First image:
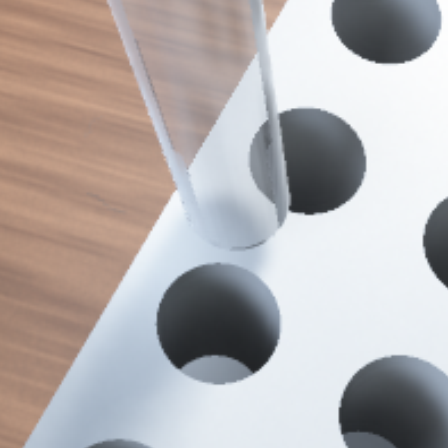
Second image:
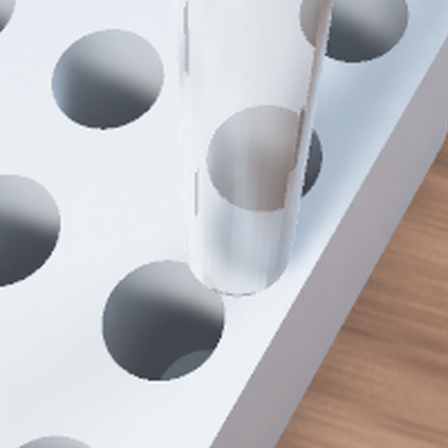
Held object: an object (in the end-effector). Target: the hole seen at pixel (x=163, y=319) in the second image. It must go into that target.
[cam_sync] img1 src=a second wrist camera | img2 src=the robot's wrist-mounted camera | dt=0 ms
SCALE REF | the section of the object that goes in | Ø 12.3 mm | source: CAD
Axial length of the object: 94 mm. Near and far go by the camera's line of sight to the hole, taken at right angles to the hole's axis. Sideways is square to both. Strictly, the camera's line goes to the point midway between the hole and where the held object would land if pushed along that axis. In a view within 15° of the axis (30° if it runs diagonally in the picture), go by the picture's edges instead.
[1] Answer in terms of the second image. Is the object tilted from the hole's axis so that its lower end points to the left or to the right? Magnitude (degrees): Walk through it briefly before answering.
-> Lower end at (238, 248)
50 mm back along its center line: (252, 30)
If it were straight, that would be at (183, 44)
The difference has a component of 69.6 px to the right
At about 12.33 px/mm, that's 69.6 / 12.33 = 5.6 mm
Its upper end leans asin(5.6 / 50) = 6° that way, so its lower end points to the left
Final answer: left, 6°
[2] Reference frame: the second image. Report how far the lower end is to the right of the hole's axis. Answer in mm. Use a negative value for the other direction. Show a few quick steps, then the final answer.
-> Lower end at (238, 248), hole at (163, 319)
Gap along the axis ≈ 4.0 mm
Pushed straight in, it lands at (241, 259)
Its miss has a component of 94.2 px to the right
Scale that way ≈ 8.61 px/mm
Offset = 94.2 / 8.61 = 10.9 mm
Final answer: 10.9
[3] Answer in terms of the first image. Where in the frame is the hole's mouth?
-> (307, 159)
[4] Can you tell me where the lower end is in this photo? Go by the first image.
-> (237, 202)
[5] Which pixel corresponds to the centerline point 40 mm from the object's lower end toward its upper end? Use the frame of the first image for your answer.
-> (199, 50)
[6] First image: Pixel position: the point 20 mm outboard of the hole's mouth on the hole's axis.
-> (321, 86)
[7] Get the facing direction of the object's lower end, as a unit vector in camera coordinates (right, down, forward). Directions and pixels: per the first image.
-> [0.11, 0.43, 0.90]
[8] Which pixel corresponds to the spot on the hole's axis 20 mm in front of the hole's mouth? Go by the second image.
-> (135, 264)
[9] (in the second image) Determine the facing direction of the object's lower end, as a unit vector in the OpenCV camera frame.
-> [-0.11, 0.48, 0.87]
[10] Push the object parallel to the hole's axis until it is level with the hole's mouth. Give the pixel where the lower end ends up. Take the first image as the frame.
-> (236, 215)
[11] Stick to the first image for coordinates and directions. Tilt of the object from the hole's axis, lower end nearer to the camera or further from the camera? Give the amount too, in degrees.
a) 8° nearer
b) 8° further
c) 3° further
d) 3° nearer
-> c
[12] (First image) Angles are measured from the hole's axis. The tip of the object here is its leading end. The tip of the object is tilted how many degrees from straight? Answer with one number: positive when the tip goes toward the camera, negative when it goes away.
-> -3°
